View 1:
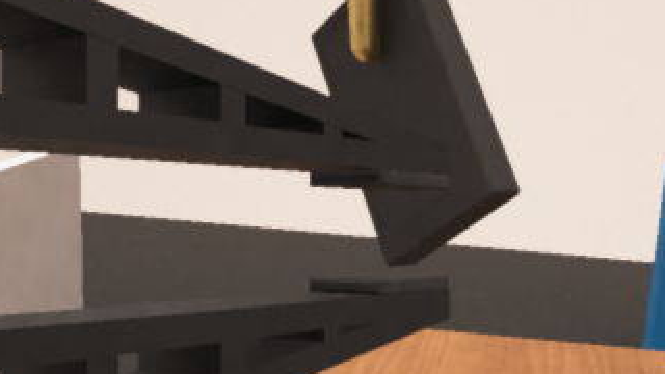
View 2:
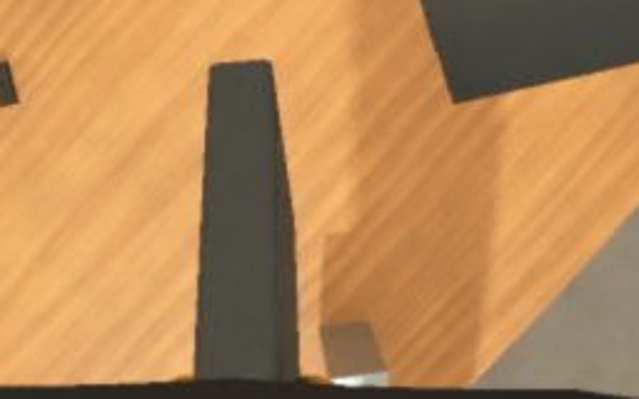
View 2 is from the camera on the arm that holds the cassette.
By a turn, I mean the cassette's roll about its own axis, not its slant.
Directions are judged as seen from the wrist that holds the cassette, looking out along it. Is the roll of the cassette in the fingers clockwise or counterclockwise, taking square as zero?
Counterclockwise
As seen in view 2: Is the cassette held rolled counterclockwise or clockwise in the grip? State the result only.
Counterclockwise
